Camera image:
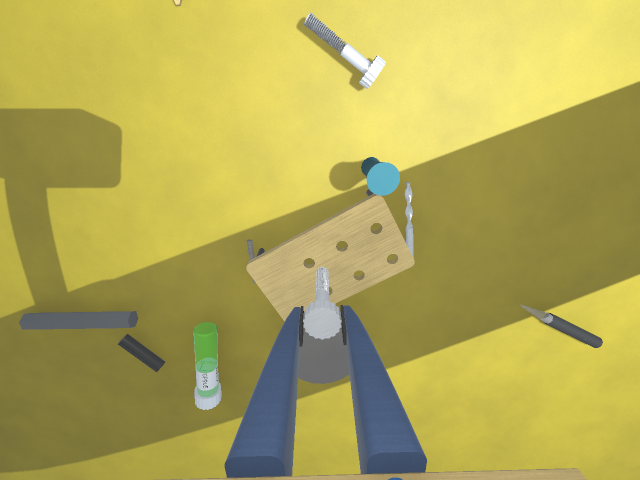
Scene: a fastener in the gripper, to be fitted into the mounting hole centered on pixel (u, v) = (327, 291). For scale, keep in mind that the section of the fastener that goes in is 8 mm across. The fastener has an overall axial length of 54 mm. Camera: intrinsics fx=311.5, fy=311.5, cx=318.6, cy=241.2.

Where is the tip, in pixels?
(322, 271)

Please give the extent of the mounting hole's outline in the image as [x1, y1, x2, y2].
[321, 286, 332, 295]

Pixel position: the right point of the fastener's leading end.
(328, 271)

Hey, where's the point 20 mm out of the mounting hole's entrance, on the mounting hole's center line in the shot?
(328, 306)

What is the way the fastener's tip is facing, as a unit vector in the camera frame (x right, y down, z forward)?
[0.01, -0.38, 0.92]

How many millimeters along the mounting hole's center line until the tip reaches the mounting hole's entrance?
23.8 mm

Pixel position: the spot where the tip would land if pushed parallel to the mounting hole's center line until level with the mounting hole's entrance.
(322, 256)

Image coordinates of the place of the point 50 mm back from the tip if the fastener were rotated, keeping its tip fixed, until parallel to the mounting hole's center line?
(324, 318)

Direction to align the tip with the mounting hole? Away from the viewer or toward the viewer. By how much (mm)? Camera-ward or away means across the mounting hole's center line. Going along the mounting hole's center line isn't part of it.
away, 29.1 mm

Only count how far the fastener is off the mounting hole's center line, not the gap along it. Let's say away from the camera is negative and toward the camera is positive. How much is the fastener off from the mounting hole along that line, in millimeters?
+29.1 mm

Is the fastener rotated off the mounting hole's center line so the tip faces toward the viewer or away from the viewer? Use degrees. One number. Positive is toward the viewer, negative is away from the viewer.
0

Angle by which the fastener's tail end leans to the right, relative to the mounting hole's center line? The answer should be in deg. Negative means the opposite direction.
-1
